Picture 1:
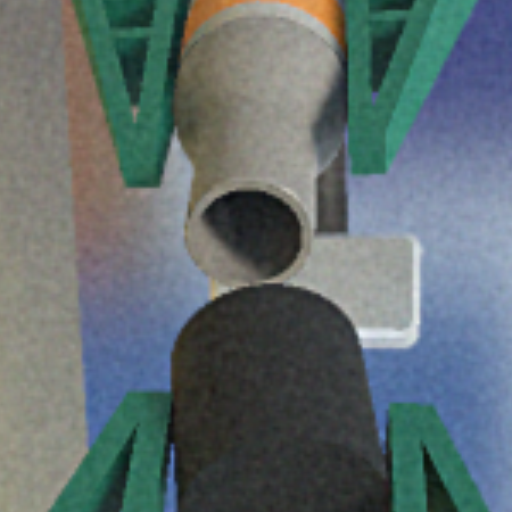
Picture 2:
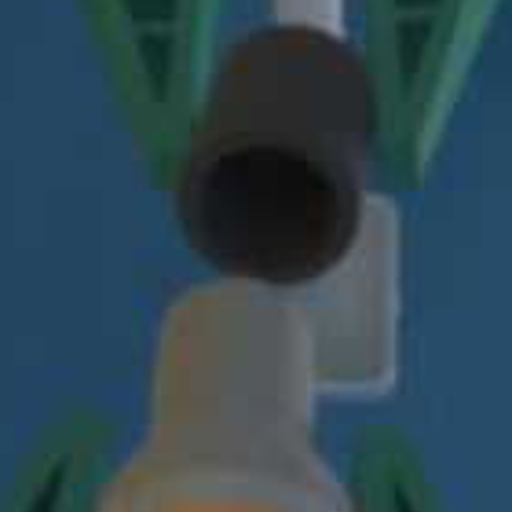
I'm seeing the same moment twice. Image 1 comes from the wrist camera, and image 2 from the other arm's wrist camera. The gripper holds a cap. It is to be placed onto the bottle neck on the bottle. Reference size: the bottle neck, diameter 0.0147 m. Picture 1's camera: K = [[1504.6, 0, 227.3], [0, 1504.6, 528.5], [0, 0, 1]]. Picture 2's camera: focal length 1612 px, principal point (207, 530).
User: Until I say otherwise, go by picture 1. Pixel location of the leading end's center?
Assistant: (266, 362)

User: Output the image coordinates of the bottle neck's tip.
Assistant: (249, 236)

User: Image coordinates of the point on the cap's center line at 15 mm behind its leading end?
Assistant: (277, 458)

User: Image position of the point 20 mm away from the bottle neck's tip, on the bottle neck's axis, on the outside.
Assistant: (239, 339)

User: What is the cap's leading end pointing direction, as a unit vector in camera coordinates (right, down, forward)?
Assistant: [-0.05, -0.68, 0.73]

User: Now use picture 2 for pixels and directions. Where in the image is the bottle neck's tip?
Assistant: (235, 341)

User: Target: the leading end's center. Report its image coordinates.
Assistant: (267, 211)

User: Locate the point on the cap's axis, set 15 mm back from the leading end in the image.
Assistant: (284, 140)

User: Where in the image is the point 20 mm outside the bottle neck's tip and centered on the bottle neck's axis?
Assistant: (241, 233)

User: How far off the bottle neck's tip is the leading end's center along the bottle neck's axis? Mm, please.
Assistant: 22 mm

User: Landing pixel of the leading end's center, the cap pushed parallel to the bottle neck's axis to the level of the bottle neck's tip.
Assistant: (263, 326)

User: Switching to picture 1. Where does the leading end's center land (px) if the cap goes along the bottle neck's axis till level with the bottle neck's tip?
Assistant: (273, 250)

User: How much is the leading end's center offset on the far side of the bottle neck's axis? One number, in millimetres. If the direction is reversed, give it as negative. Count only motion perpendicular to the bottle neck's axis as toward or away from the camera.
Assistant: 2

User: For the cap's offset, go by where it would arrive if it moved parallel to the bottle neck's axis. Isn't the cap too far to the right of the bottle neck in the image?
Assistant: Yes

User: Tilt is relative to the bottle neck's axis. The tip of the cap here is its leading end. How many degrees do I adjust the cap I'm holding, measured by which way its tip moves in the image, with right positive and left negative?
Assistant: 6°
